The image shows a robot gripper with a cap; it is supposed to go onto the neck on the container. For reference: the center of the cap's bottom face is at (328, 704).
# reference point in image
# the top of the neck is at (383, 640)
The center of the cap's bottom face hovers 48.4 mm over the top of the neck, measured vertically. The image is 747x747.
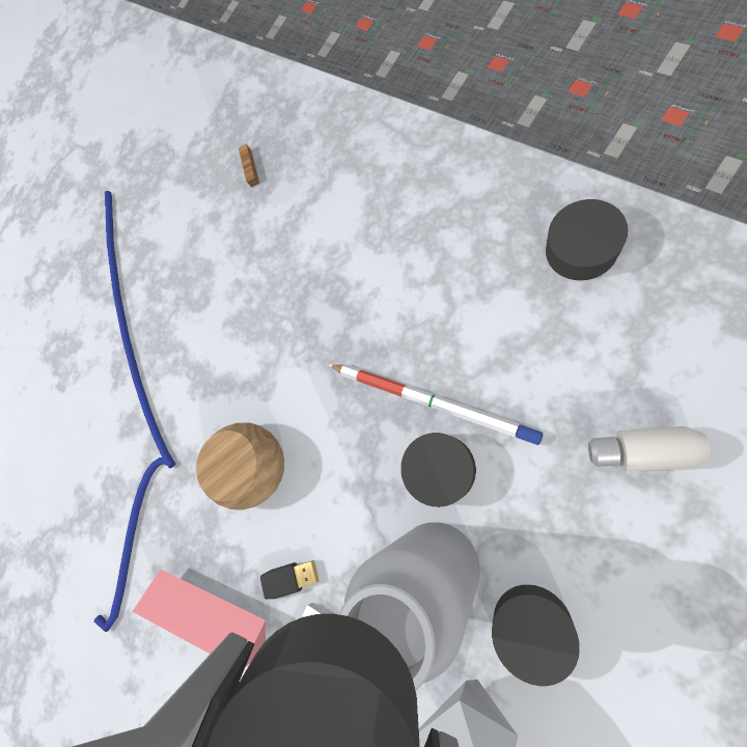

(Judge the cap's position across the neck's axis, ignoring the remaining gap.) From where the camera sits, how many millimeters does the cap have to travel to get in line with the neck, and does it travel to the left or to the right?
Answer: 1.6 mm, to the left
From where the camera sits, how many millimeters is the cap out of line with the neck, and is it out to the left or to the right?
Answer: 1.6 mm, to the right
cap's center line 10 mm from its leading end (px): (320, 739)
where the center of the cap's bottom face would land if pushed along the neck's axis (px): (387, 626)
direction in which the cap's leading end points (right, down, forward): [0.06, 0.08, 1.00]
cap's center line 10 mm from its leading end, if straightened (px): (308, 731)
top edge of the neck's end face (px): (382, 586)
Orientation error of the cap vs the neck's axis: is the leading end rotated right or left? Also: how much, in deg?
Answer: 14° left
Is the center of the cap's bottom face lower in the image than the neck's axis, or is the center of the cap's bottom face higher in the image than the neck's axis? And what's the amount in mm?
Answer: 4.2 mm higher
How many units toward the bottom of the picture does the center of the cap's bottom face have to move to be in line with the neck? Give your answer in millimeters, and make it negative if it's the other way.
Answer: +4.2
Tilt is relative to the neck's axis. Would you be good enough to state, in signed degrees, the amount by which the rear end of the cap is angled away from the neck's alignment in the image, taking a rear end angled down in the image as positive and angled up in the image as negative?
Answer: +7°
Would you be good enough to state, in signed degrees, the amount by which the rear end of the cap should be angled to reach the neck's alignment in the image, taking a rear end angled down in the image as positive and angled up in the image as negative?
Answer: -7°
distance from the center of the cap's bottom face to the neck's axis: 4.5 mm
